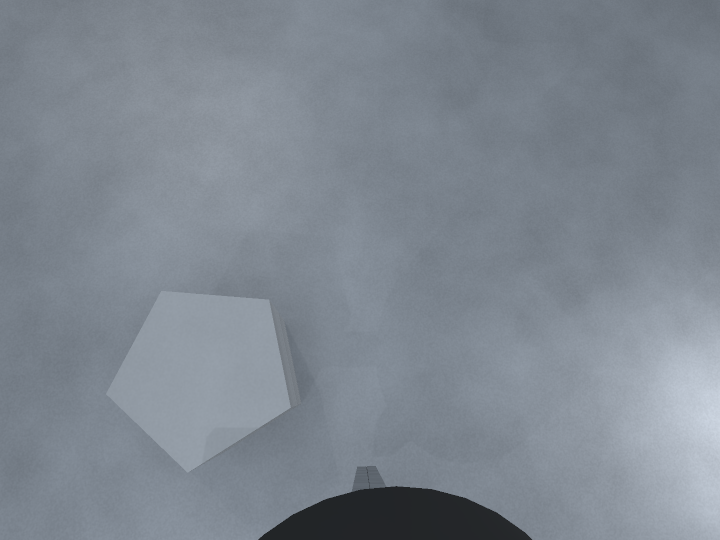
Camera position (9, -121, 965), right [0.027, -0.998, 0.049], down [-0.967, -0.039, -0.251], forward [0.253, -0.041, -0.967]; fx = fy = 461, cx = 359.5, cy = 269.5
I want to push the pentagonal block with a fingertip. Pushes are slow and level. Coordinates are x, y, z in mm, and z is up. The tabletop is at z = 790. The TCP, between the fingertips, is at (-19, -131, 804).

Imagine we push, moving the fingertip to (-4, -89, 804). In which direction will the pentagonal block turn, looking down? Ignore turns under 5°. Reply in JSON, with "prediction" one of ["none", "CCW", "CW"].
{"prediction": "CW"}
